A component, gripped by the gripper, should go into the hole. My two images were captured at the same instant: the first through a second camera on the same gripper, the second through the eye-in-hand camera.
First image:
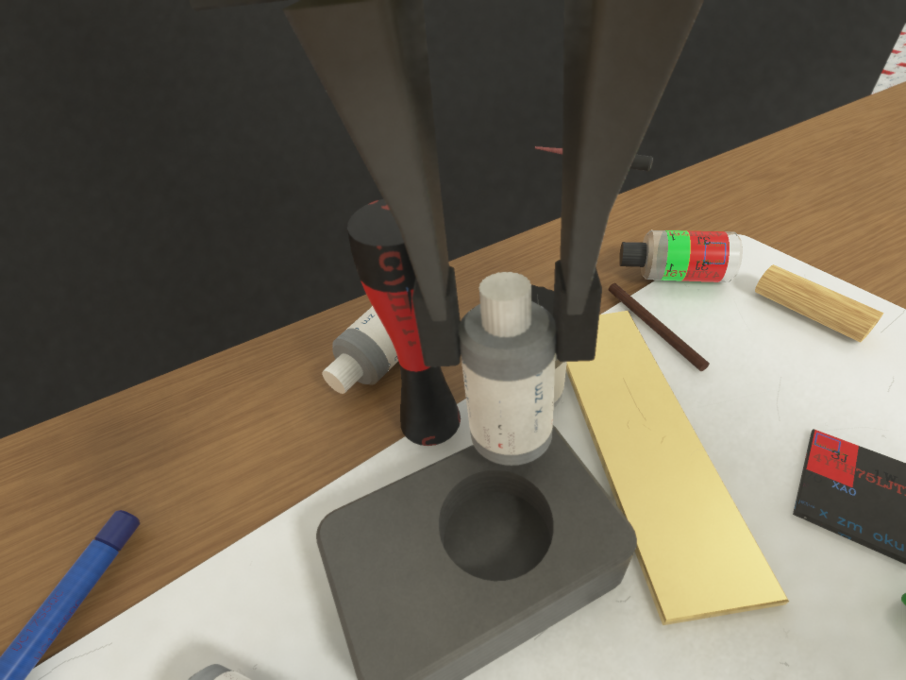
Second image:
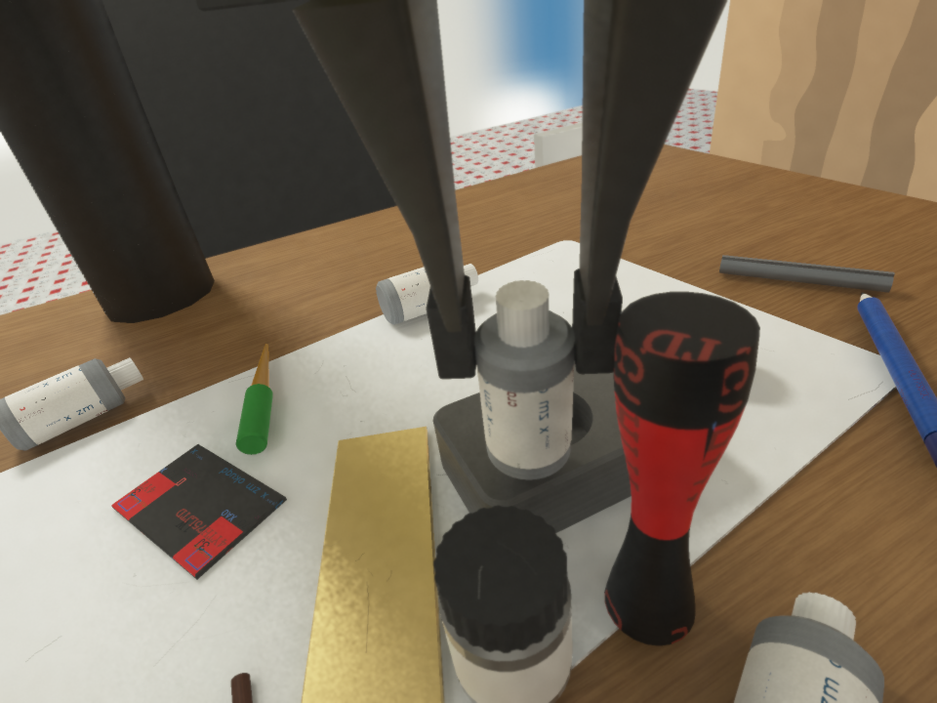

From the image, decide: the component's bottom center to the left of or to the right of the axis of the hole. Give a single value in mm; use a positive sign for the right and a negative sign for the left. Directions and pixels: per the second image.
-5.9
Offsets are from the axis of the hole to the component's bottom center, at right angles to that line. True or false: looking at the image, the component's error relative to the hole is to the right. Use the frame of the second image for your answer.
False
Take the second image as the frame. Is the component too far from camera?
No
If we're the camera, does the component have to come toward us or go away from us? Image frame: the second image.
away from us
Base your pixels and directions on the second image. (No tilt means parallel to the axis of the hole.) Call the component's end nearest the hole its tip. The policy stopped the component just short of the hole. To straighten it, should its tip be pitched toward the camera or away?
Its tip should be pitched toward the camera.
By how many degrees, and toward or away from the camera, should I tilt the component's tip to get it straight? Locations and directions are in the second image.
6 degrees, toward the camera.
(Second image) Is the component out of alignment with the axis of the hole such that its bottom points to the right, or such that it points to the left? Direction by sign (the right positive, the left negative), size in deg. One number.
-1
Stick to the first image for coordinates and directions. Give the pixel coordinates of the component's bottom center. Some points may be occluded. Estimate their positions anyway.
x=511, y=435
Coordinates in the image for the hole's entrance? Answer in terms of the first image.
x=495, y=521
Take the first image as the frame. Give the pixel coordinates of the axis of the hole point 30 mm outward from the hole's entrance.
x=492, y=473
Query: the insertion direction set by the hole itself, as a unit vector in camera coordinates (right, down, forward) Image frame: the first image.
[0.08, 0.70, 0.71]
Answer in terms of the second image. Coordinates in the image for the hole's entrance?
x=543, y=416
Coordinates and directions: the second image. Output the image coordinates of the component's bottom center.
x=528, y=449
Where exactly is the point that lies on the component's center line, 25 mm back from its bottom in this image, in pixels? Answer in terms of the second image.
x=526, y=395
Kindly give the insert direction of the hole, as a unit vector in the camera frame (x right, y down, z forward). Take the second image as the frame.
[0.12, 0.82, 0.56]
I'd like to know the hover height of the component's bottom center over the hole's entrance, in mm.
9.3 mm
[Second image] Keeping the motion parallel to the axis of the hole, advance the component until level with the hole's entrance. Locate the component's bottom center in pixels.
x=530, y=468
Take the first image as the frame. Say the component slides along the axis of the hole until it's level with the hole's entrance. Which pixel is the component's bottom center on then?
x=511, y=450
